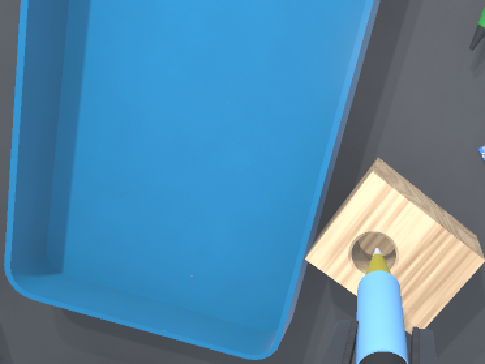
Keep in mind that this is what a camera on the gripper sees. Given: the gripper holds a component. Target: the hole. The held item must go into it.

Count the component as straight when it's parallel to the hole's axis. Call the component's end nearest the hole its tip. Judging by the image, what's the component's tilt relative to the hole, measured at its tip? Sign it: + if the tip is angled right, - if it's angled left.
-6°
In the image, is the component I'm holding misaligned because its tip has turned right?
No
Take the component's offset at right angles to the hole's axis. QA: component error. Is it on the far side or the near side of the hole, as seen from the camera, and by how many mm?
Near side, 3.1 mm
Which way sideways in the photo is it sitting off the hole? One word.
right
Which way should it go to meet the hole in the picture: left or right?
Left
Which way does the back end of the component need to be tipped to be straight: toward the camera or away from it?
The back end needs to be tipped toward the camera.
